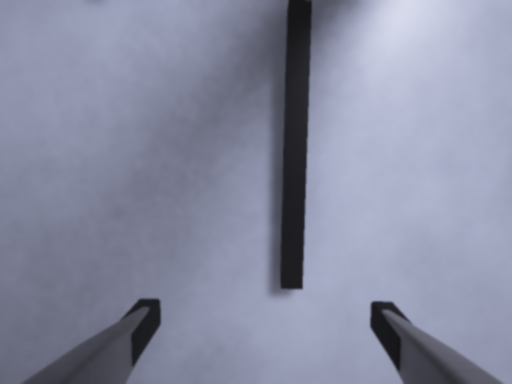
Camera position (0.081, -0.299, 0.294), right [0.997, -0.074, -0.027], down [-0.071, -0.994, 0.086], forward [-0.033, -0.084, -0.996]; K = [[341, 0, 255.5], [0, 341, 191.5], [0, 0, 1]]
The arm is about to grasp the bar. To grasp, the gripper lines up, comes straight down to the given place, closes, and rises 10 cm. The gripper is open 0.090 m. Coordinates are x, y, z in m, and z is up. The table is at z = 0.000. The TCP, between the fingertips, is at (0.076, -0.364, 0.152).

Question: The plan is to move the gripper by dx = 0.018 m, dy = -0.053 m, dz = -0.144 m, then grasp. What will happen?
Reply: The fingers miss it, and close on air.
